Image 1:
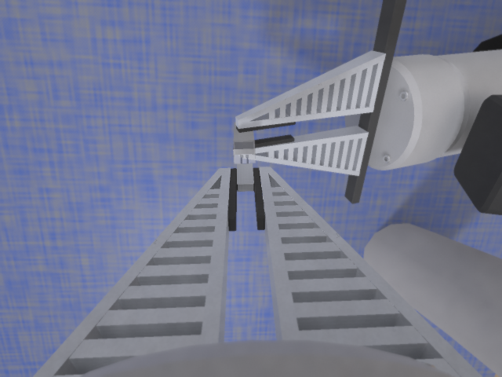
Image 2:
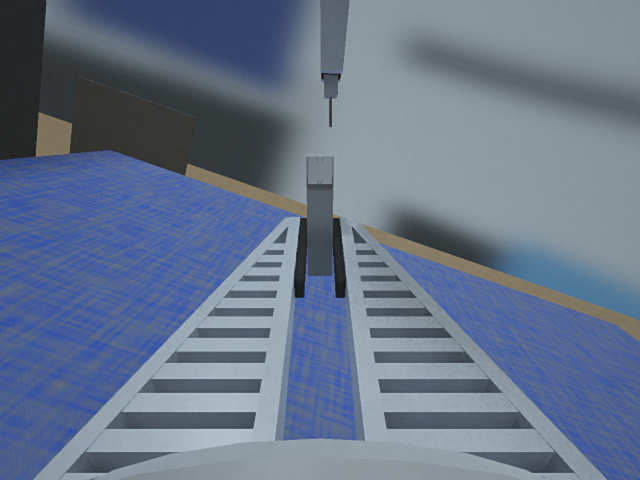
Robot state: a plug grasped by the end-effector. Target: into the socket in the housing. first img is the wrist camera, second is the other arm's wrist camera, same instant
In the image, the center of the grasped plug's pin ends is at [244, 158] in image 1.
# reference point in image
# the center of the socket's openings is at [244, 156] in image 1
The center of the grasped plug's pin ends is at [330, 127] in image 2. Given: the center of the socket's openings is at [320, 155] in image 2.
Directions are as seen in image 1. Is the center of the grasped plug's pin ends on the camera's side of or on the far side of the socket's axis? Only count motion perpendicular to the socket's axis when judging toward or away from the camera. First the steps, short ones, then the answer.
Image 1: tip at [244, 158], socket at [244, 156]
Image 2: tip at [330, 127], socket at [320, 155]
Let g be the gap along the axis, d the offset away from image 1's camera, and s the offset to the right in image 1
s ≈ -0.1 mm
In image 1 it looks 0.8 mm out along the axis: 0.46 g + 0.89 d = 0.8
In image 2 it looks 7.3 mm out along the axis: 1.0 g - 0.05 s = 7.3
Solving: g = 7.3 mm, d = -2.9 mm
Answer: camera's side
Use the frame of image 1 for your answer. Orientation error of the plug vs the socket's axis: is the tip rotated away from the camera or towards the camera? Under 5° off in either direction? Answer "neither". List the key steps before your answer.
Tip at [244, 158]
20 mm back along its center line: [245, 185]
If it were straight, that would be at [245, 184]
The difference has a component of 0.4 px away from the camera
At about 2.35 px/mm, that's 0.4 / 2.35 = 0.2 mm
Its tail end leans asin(0.2 / 20) = 1° that way, so its tip points towards the camera
Answer: neither
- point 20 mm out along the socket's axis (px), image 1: [245, 180]
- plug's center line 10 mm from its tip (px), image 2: [330, 86]
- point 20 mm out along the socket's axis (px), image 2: [320, 75]
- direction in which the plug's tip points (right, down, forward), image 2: [0.01, 0.96, 0.29]
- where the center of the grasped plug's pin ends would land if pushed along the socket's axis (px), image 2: [330, 155]
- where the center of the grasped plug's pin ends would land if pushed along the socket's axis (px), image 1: [244, 150]
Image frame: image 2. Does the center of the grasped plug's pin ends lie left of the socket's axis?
no
